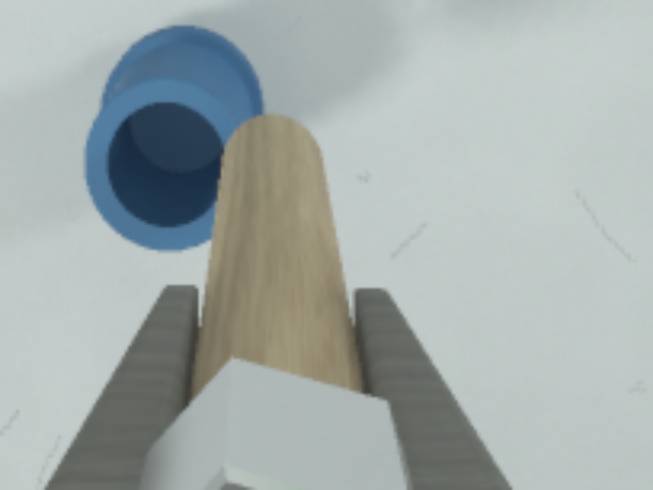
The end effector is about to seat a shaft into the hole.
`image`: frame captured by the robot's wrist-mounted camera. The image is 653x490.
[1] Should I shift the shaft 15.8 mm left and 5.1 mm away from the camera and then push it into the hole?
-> Yes. It's already straight, so go ahead.

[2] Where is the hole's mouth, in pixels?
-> (166,164)

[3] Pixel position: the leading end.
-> (272,162)

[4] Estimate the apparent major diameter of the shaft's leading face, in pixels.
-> 79 px

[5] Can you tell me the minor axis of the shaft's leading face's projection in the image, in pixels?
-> 74 px

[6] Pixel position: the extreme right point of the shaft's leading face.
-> (310,169)

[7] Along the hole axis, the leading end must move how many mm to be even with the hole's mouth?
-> 6.0 mm

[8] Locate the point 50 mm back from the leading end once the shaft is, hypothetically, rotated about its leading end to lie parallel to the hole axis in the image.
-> (276,345)

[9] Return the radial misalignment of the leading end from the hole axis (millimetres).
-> 16.6 mm

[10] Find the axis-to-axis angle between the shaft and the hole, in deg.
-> 0 deg
